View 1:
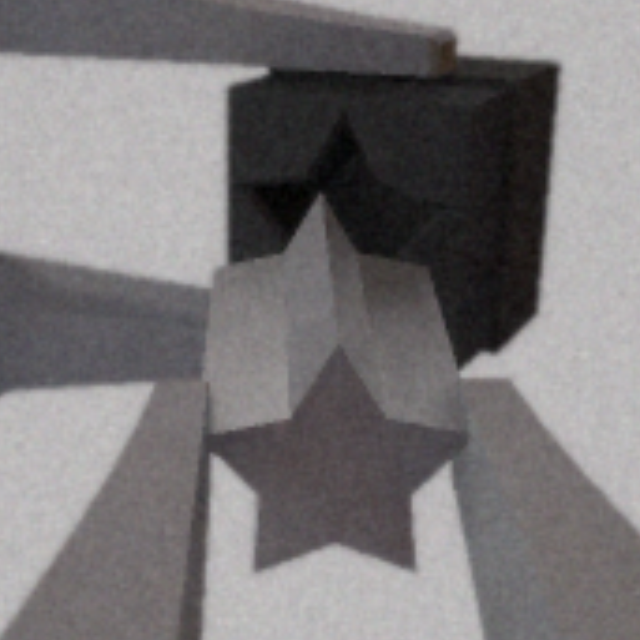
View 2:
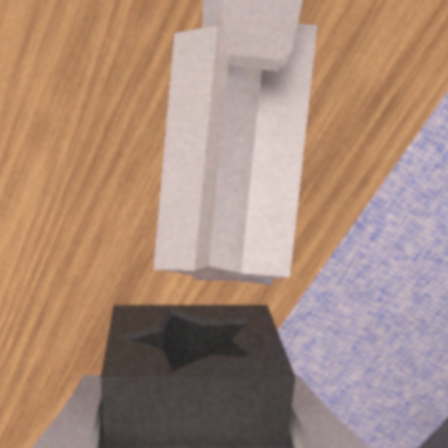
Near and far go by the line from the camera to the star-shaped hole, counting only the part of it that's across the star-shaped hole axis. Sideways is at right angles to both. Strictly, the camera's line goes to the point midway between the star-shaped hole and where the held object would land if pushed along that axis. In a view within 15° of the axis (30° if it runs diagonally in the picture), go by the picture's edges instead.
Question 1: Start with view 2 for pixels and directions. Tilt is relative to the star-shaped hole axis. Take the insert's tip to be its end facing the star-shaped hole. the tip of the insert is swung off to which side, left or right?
left

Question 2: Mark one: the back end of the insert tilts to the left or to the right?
right

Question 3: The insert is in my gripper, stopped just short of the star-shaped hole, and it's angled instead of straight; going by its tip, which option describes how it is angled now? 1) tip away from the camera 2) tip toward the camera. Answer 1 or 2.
2

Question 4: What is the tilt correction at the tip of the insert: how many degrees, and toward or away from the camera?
26° away from the camera

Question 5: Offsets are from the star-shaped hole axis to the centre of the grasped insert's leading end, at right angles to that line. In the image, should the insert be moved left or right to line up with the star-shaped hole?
Left

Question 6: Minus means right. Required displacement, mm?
5.9 mm

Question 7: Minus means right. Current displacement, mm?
-5.9 mm

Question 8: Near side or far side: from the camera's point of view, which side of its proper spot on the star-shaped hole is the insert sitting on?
Far side
